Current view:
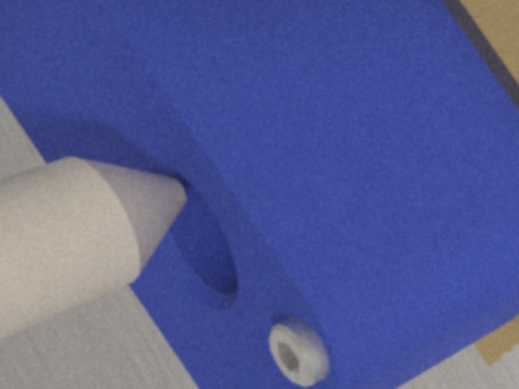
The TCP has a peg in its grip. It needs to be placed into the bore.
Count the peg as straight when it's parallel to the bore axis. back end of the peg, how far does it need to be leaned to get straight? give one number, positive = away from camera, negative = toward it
+2°
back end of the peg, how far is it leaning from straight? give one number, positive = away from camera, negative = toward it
-2°
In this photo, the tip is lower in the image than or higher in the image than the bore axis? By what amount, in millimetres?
Higher, 4.8 mm
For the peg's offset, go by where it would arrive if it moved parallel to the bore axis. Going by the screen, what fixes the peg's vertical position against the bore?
Bring it lower
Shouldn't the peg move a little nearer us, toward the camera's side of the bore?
No
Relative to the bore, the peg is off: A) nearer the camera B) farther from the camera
A
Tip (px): (177, 191)
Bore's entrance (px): (189, 239)
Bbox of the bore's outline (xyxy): [150, 177, 230, 299]
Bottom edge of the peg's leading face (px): (184, 204)
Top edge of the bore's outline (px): (158, 178)
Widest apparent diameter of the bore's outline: 135 px
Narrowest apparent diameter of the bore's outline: 54 px
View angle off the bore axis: 69°
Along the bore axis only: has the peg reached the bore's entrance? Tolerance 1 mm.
Yes
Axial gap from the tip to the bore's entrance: 0.2 mm
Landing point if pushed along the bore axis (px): (179, 190)
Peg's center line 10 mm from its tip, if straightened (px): (70, 231)
